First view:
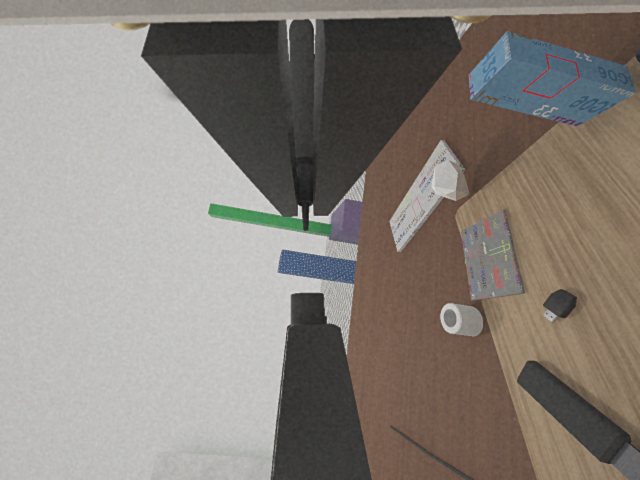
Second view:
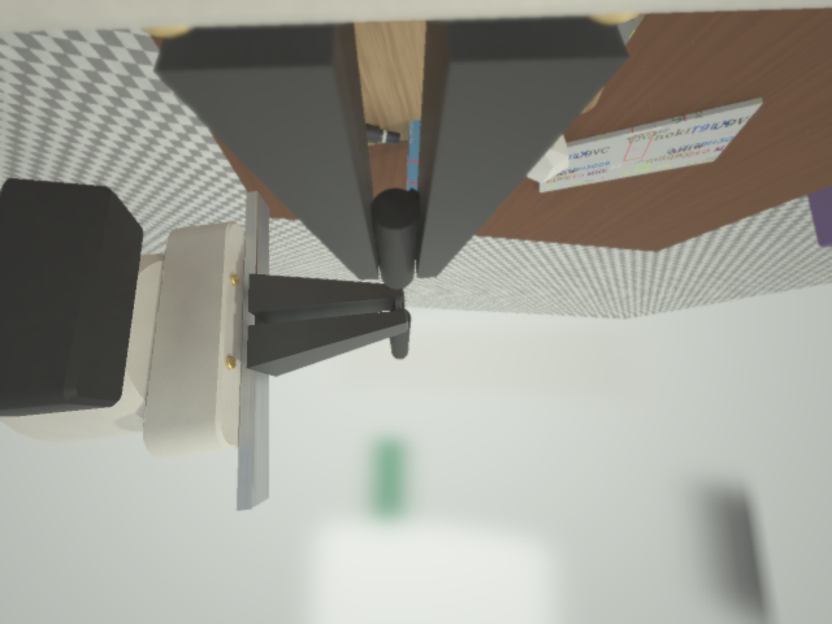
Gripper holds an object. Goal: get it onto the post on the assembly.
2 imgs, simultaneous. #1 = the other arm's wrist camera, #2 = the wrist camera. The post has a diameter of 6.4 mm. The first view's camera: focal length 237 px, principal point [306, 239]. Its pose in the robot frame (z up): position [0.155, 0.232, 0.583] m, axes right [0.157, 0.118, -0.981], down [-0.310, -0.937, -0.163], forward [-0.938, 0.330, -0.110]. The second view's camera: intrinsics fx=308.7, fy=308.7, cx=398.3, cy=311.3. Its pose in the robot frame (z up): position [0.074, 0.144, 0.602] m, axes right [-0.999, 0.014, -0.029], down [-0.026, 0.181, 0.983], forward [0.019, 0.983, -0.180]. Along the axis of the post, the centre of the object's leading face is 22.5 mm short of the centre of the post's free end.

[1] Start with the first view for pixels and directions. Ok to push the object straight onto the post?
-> Yes. It's lined up and straight, so push it straight on.
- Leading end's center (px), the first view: [307, 294]
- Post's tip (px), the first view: [305, 230]
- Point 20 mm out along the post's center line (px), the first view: [307, 286]
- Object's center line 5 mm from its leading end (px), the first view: [307, 309]
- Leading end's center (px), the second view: [397, 273]
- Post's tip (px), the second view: [398, 298]
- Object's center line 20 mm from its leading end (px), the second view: [396, 241]
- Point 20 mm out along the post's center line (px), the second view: [397, 277]
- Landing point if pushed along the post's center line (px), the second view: [398, 298]
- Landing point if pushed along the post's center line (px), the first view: [305, 230]
